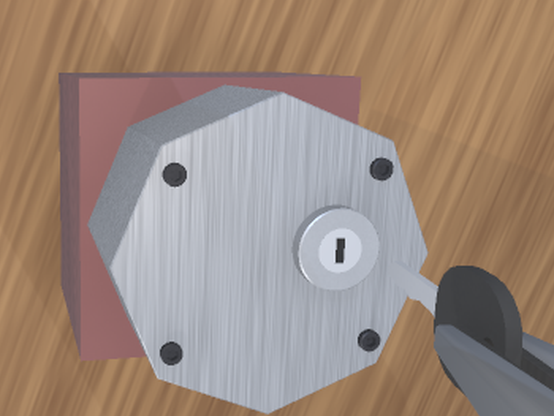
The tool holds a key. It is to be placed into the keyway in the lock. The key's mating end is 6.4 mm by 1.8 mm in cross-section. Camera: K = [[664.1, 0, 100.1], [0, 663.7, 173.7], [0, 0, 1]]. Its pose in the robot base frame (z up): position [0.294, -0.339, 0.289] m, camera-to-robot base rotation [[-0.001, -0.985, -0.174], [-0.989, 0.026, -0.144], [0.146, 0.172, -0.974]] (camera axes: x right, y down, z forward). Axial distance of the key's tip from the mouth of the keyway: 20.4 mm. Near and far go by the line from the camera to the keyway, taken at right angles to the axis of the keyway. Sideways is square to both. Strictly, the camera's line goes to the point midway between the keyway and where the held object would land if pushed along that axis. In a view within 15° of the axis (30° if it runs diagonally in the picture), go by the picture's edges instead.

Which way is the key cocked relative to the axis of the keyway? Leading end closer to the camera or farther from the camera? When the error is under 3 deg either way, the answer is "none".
farther
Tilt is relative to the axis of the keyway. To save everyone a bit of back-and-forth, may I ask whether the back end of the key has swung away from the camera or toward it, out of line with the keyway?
Toward
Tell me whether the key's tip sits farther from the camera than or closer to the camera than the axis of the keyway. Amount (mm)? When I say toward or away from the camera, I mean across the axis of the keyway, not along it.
1.4 mm farther
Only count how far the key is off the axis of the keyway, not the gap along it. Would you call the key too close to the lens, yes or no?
No
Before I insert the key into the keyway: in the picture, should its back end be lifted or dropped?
Lifted
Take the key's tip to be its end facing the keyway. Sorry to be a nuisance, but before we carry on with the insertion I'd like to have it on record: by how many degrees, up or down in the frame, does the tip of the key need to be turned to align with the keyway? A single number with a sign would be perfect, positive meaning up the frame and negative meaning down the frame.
-5°
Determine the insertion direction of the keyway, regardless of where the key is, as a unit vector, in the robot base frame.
[0.00, 0.00, -1.00]
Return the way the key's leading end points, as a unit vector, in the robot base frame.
[0.01, -0.15, -0.99]
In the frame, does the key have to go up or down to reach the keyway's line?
It has to go down in the frame.
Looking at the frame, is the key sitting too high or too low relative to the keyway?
Too high
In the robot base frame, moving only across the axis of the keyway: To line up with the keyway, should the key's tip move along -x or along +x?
-x
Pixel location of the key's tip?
[391, 270]
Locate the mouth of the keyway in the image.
[340, 250]
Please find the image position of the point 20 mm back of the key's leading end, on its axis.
[432, 301]
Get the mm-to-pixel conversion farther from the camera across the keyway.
3.3
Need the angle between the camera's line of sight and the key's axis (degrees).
30
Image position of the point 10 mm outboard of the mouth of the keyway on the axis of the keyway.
[359, 261]
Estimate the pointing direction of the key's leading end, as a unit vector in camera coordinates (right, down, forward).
[0.00, -0.18, 0.98]
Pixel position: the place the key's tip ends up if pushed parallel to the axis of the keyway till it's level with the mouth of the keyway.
[348, 246]
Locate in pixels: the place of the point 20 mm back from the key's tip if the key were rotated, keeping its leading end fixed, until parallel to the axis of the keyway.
[445, 299]
